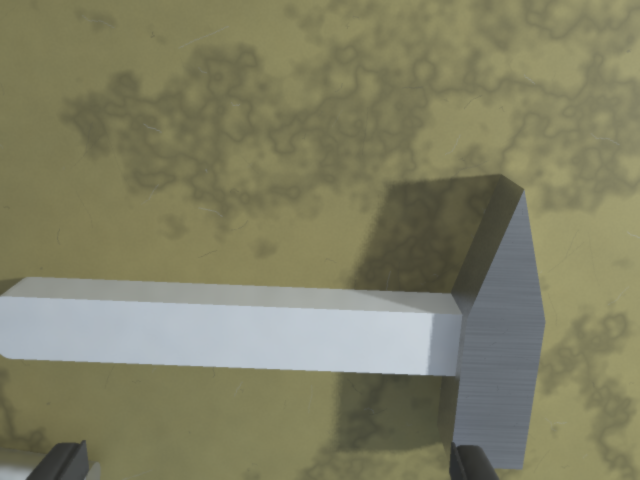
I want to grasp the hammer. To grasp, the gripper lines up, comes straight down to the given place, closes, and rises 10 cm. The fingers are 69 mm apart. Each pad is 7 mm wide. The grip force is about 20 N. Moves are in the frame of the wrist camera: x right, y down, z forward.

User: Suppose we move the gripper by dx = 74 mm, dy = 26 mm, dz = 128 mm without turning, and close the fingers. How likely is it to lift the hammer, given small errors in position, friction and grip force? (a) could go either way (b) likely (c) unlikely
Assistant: b
